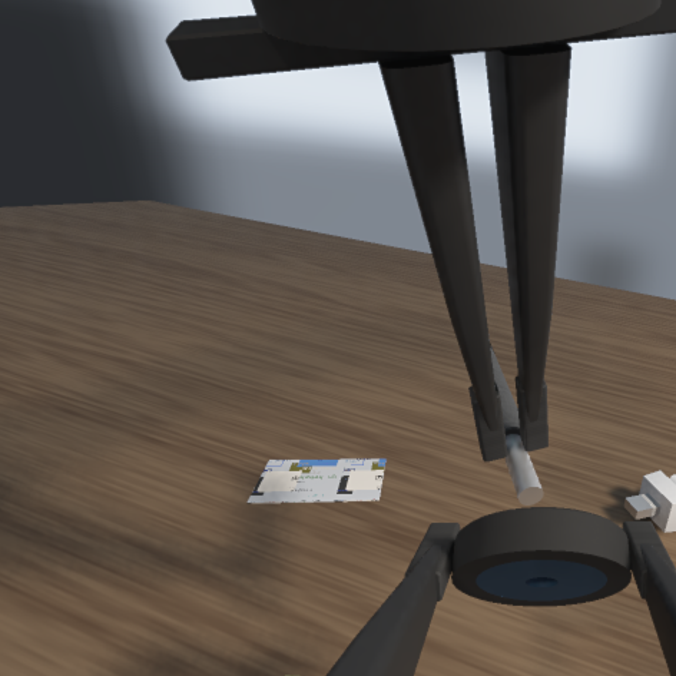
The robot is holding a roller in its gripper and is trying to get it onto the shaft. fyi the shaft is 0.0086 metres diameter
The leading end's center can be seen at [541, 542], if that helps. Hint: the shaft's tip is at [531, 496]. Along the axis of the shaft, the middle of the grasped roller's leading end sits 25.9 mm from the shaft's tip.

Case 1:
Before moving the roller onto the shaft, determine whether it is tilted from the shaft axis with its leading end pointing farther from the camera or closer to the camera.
closer

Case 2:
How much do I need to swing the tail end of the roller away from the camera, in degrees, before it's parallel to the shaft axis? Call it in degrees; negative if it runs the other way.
-15

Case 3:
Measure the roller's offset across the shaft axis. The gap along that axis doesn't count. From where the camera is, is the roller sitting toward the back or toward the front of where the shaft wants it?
front

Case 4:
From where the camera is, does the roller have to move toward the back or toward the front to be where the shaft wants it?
back

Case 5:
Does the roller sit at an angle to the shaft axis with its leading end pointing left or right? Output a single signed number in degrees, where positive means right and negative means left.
19

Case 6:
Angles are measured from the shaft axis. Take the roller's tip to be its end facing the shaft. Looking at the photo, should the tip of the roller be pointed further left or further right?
It should be pointed further left.
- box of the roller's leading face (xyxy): [455, 505, 627, 570]
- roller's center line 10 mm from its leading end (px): [541, 577]
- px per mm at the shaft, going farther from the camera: 2.1
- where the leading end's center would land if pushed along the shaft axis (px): [519, 481]
